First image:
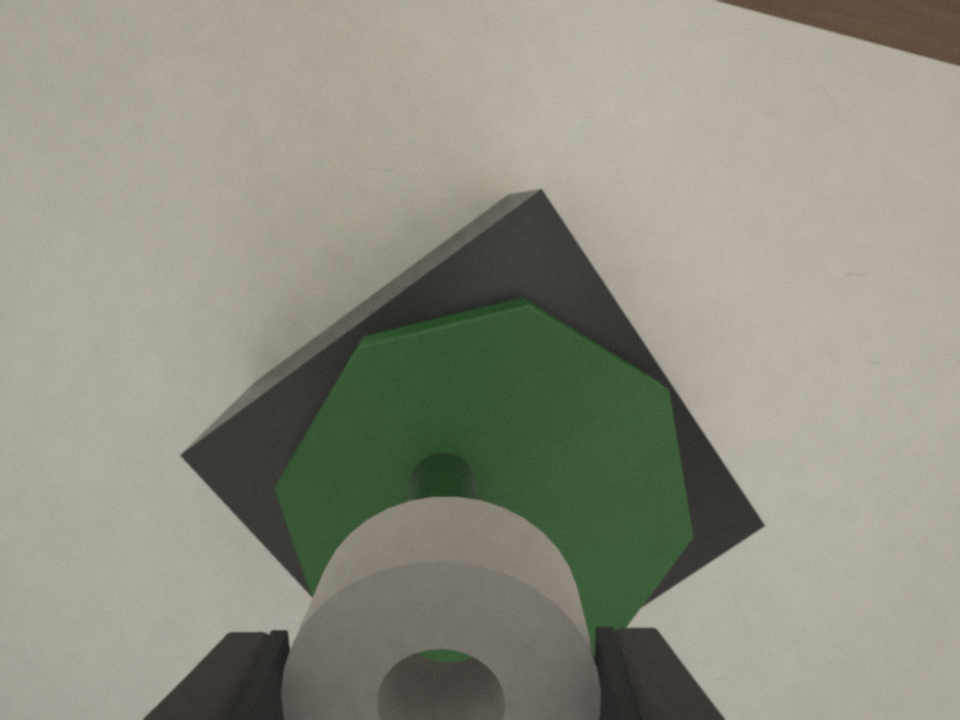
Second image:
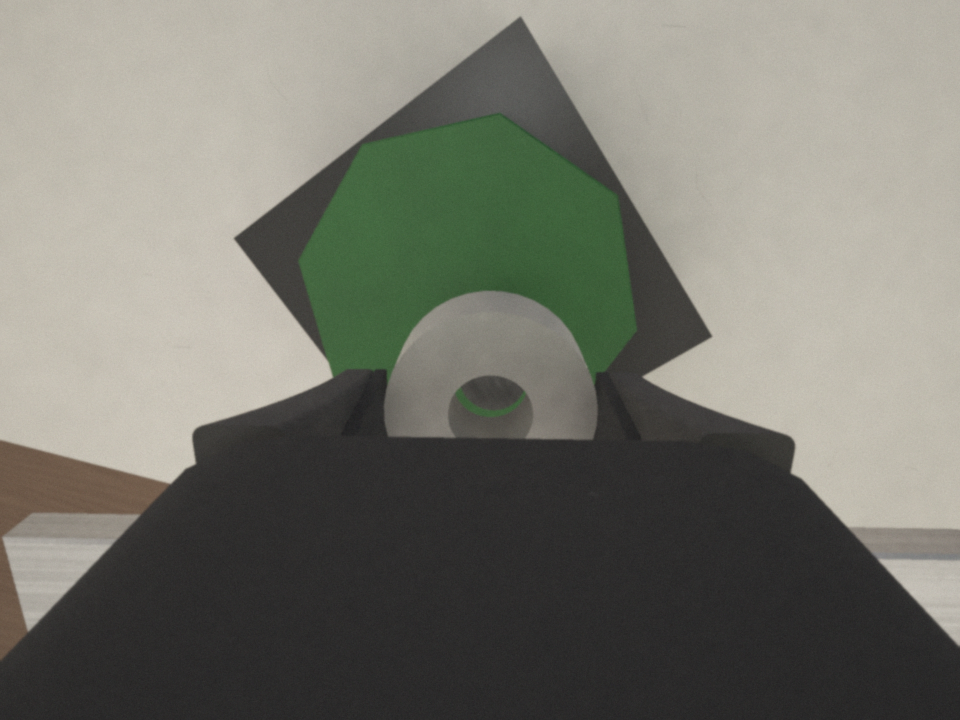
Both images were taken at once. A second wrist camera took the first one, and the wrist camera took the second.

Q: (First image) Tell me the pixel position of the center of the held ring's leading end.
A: (448, 616)
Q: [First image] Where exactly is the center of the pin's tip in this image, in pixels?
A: (446, 604)
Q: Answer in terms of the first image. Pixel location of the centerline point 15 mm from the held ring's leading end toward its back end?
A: (442, 685)
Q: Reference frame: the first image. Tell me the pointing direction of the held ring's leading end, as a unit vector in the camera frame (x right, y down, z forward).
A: [0.00, -0.23, 0.97]
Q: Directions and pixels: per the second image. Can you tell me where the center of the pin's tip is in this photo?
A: (492, 379)
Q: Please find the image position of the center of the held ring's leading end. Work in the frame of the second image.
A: (490, 382)
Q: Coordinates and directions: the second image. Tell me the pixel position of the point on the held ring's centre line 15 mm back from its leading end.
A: (490, 408)
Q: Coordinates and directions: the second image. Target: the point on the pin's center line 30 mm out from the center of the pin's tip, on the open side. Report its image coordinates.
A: (480, 435)
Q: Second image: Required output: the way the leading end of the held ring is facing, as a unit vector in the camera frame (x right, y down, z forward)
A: [0.02, -0.32, 0.95]
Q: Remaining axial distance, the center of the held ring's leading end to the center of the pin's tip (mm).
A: 2.9 mm
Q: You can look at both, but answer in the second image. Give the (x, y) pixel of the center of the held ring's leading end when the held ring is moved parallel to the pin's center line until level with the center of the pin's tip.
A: (491, 378)
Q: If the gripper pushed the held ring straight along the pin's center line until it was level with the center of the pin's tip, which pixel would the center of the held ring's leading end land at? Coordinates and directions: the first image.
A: (448, 605)
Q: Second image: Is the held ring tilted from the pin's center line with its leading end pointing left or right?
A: left
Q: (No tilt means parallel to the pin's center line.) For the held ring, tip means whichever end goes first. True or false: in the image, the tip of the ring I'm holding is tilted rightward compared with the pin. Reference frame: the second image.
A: False
